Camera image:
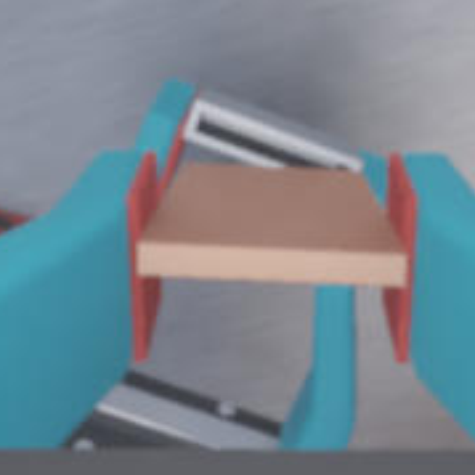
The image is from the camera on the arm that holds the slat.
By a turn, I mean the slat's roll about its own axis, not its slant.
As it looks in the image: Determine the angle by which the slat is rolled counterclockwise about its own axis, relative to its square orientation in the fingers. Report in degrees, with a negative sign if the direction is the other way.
-2
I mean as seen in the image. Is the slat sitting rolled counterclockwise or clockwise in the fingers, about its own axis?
Clockwise
